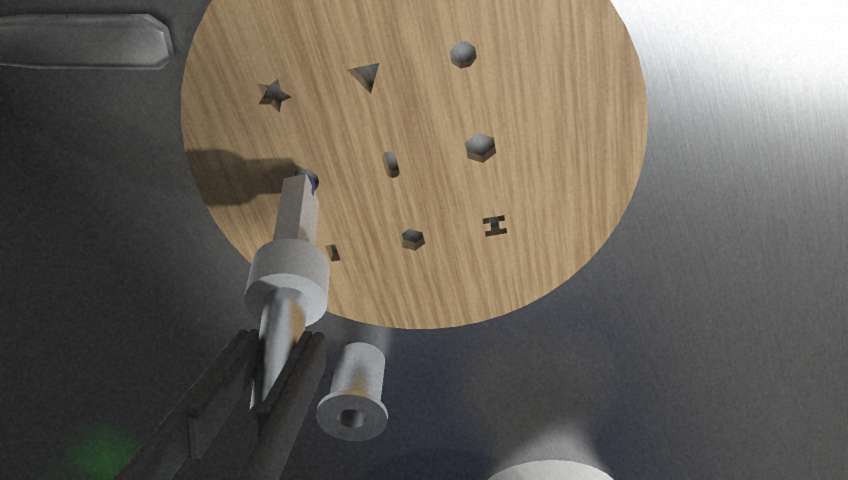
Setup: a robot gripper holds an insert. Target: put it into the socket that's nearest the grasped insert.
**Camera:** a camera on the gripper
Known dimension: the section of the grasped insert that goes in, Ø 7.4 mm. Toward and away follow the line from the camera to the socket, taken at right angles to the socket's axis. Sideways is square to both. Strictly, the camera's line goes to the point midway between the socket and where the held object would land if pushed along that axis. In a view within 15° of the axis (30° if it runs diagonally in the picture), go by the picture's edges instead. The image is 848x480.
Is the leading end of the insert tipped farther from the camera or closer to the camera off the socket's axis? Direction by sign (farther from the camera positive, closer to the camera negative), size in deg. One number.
-4
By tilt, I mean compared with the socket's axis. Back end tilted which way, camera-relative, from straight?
Away from the camera.
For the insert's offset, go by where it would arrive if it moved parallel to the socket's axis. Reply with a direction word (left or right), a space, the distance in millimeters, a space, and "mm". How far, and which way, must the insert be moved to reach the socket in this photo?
right 1 mm
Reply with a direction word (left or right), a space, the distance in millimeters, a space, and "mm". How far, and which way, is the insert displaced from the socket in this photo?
left 1 mm
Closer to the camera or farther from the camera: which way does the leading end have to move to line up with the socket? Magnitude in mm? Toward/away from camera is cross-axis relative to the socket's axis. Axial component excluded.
1 mm farther
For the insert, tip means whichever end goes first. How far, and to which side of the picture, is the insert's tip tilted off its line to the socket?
8° to the left
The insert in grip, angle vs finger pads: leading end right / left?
Left
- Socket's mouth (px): (305,180)
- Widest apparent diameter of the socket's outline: 28 px
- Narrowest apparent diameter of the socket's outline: 23 px
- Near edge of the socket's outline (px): (309,170)
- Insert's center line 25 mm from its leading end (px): (295,234)
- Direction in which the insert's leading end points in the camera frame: [-0.07, -0.66, 0.75]
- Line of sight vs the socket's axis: 31°
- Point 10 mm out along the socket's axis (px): (298,197)
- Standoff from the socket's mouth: 3 mm
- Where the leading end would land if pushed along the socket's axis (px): (305,176)
